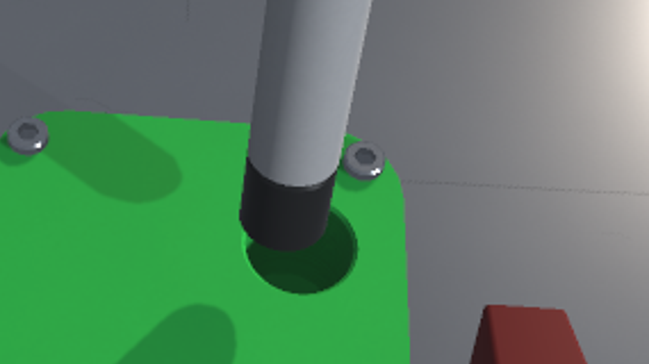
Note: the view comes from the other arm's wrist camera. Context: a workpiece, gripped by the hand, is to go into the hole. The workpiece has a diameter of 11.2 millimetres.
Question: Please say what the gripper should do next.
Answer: Tilt the workpiece's tail end 10 degrees nearer to the camera, pivoting on its bottom. Move the workpiece 3 mm to the right and 3 mm further from the camera. Then push it straight in.

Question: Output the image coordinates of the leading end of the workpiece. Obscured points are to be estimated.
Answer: (281, 222)

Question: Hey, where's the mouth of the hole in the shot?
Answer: (299, 244)

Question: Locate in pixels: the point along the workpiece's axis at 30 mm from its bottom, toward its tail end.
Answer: (311, 46)

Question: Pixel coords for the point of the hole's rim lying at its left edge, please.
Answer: (246, 232)

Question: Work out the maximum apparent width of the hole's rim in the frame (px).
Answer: 109 px

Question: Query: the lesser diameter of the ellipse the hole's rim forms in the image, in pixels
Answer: 93 px

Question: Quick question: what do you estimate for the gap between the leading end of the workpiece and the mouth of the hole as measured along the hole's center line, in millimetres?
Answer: 10 mm

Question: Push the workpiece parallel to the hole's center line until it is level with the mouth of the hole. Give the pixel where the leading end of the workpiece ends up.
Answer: (274, 260)
